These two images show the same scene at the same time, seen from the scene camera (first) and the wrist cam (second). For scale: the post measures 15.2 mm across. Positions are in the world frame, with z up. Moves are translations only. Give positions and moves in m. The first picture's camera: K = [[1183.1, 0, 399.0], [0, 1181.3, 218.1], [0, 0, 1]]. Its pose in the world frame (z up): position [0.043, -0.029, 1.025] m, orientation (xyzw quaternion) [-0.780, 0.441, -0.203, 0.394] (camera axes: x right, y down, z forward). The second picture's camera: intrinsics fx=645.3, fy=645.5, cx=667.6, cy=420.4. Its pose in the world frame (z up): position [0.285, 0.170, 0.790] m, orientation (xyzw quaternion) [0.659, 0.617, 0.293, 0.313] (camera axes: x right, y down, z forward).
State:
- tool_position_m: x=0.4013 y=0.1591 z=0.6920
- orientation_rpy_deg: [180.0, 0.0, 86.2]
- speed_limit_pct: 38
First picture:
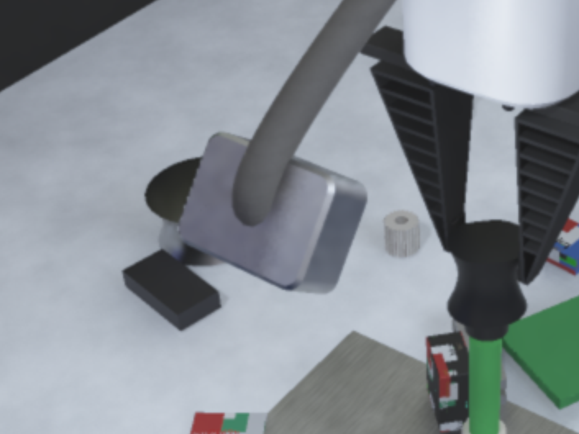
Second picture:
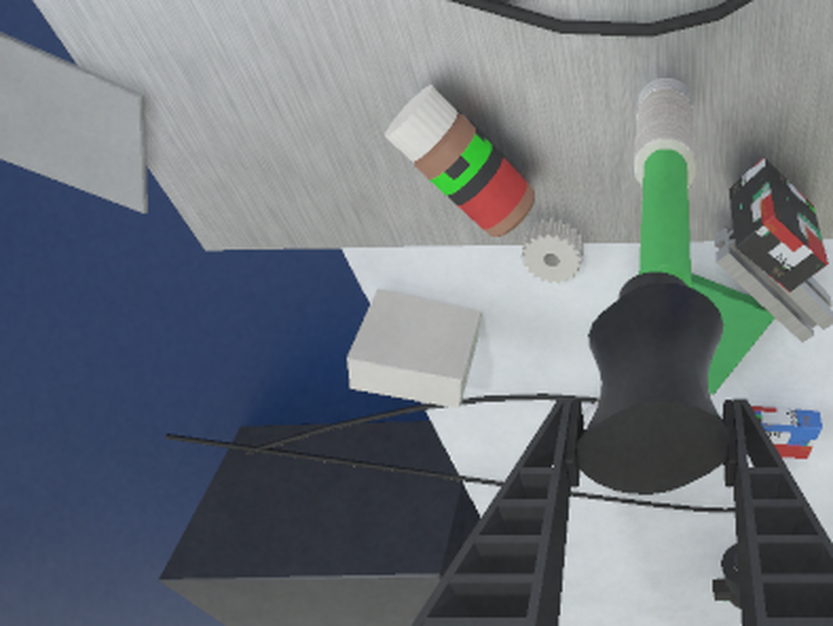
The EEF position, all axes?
x=0.4013 y=0.1591 z=0.6920

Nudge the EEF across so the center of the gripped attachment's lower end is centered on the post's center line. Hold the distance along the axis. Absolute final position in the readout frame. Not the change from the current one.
x=0.4048 y=0.1613 z=0.6920
